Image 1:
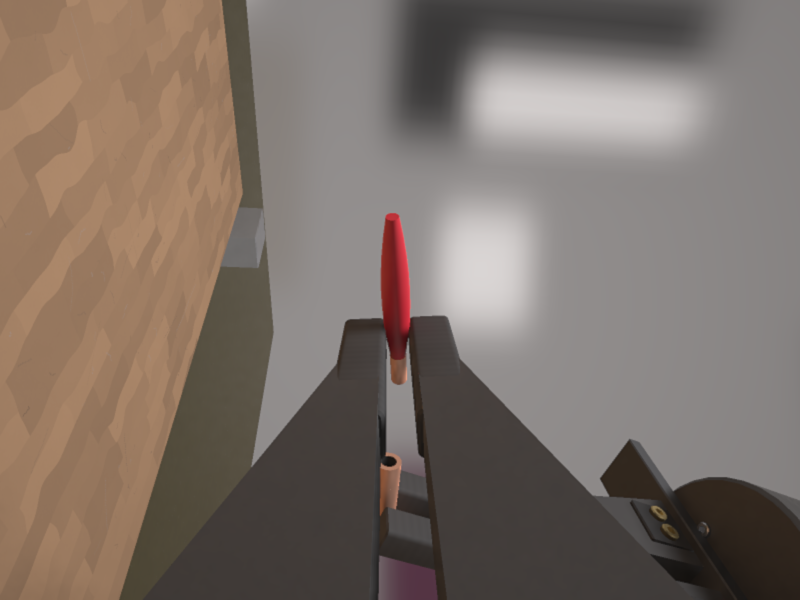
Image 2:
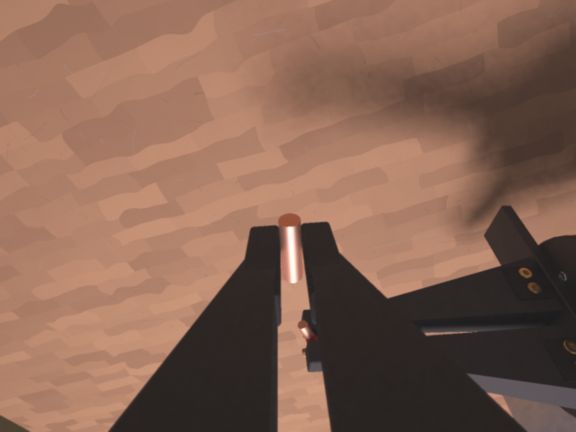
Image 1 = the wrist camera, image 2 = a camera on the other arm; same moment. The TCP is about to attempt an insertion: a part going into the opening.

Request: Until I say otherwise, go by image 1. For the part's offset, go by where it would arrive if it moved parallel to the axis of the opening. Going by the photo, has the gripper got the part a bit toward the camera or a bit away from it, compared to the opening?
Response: A bit toward the camera, 2 mm.
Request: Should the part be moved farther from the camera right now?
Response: Yes
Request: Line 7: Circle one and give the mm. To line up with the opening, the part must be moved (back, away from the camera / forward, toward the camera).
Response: Back, away from the camera, 2 mm
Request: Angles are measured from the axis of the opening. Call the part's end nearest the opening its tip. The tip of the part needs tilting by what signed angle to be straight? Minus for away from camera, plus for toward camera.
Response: +17°
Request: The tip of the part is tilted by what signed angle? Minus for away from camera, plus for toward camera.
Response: -17°
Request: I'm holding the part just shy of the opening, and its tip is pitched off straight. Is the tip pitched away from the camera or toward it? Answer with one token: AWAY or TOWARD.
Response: AWAY
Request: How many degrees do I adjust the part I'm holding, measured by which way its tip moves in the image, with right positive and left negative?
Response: -6°
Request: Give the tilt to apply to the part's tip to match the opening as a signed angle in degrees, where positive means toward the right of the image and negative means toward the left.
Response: -6°
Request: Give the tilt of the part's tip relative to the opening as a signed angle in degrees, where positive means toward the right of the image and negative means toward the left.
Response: +6°
